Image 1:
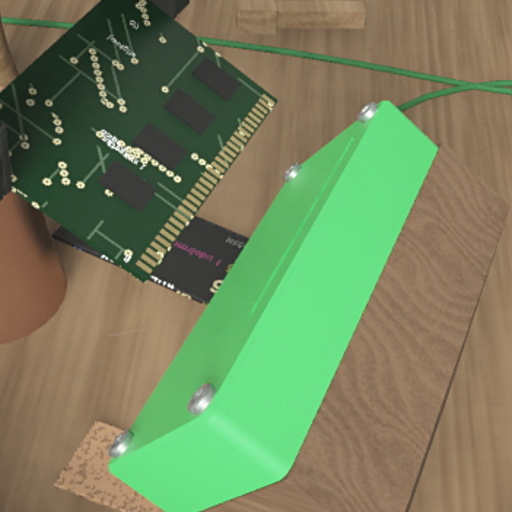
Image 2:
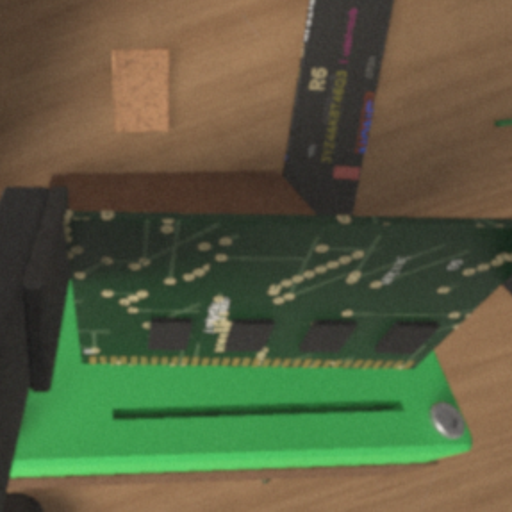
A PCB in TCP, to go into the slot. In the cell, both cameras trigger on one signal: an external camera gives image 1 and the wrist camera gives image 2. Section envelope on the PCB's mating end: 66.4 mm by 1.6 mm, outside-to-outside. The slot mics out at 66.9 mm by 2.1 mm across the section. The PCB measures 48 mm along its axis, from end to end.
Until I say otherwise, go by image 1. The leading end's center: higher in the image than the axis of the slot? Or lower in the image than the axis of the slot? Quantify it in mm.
7.5 mm lower
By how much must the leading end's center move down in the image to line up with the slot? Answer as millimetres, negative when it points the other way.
-7.5
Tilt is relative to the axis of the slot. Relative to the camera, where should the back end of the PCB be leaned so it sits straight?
Toward the camera
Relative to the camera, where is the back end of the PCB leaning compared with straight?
Away from the camera
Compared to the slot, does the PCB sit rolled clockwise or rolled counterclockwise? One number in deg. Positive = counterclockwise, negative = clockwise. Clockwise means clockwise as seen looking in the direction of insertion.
-2
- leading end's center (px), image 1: x=218, y=182
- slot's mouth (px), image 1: x=306, y=218
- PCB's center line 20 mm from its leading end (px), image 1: x=148, y=130
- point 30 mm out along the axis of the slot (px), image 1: x=212, y=135
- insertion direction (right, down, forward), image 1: [0.72, 0.64, 0.27]
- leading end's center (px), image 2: x=247, y=362
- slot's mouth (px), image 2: x=258, y=409
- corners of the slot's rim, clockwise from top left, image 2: x=115, y=408, x=397, y=399, x=401, y=411, x=115, y=420
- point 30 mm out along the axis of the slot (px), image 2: x=294, y=377
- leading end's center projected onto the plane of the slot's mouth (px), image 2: x=229, y=387
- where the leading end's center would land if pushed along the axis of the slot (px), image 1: x=286, y=241
